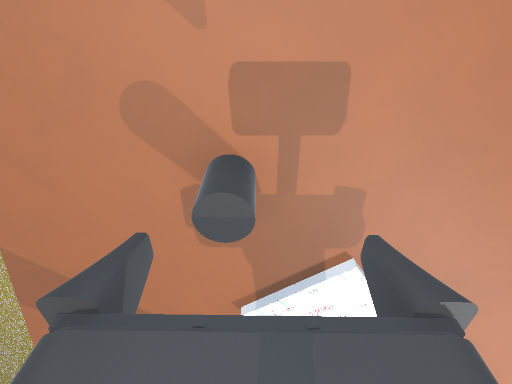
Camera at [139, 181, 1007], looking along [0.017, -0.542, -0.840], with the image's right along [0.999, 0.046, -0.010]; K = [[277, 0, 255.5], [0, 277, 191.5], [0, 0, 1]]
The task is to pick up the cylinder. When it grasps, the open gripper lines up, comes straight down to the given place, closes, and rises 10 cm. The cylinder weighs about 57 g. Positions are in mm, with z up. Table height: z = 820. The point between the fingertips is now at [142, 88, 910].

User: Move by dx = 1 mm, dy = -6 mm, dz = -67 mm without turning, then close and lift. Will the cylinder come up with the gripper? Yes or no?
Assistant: Yes
